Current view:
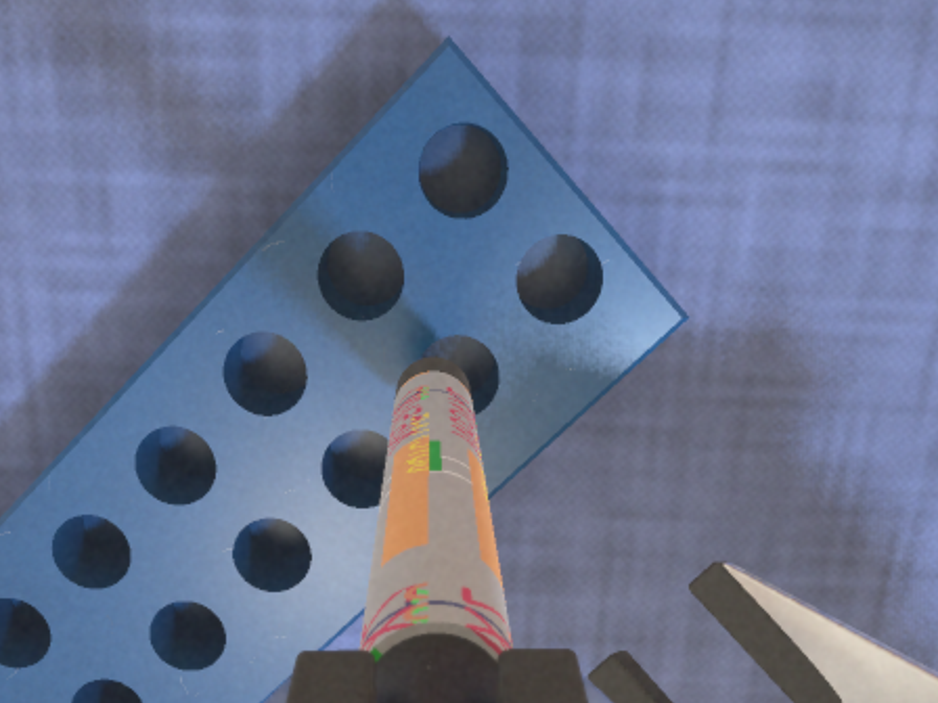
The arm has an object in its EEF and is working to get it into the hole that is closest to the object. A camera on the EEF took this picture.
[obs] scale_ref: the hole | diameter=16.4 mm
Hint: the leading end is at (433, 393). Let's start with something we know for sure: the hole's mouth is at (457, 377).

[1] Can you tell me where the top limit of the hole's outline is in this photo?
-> (457, 335)
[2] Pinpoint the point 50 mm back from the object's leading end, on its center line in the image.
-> (433, 465)
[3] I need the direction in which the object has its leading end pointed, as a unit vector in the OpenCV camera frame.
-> [0.00, -0.38, 0.92]
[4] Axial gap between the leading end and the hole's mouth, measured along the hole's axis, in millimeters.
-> Hard to tell when looking along the axis: about 11 to 34 mm. A look from the side would settle it.
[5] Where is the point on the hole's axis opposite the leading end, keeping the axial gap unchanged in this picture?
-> (459, 392)
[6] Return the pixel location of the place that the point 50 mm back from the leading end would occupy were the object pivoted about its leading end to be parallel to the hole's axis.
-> (433, 465)
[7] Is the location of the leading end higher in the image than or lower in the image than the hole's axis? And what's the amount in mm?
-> 0 mm
